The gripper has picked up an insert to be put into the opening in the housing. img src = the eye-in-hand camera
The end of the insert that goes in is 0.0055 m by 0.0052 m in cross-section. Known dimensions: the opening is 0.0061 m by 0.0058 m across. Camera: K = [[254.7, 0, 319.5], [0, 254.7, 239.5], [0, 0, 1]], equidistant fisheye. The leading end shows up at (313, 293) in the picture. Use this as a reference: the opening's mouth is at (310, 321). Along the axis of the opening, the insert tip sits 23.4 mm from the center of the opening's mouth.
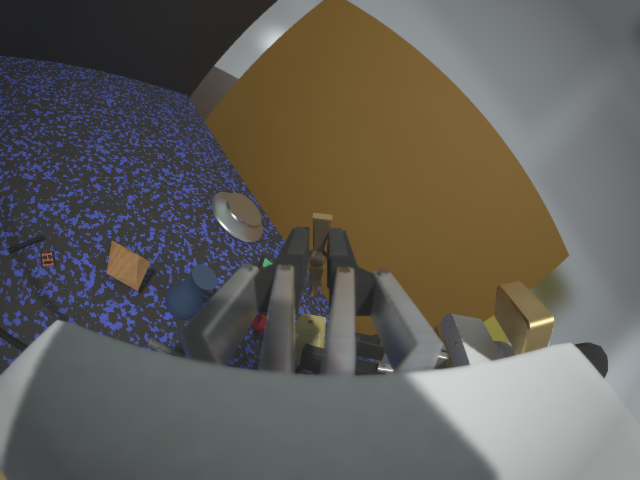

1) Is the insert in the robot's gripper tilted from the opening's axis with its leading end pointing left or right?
left
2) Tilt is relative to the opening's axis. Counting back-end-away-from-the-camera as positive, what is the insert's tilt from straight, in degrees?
-21 degrees
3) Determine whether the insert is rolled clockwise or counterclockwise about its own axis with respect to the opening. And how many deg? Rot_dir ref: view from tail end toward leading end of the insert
Unclear from this view: probably between 23° clockwise and 33° counterclockwise. I'd look again from closer, or from another side.
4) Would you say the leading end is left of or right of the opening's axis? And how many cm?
right, 0.08 cm
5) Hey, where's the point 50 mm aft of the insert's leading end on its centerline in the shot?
(320, 236)
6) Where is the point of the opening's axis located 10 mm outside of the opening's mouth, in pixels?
(311, 310)
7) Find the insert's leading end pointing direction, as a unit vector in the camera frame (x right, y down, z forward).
[-0.10, 0.79, 0.61]
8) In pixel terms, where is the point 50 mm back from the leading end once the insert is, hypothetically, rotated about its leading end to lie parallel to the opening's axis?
(316, 223)
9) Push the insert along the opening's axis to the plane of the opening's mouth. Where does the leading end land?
(312, 320)
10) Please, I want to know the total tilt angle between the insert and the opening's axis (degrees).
22°
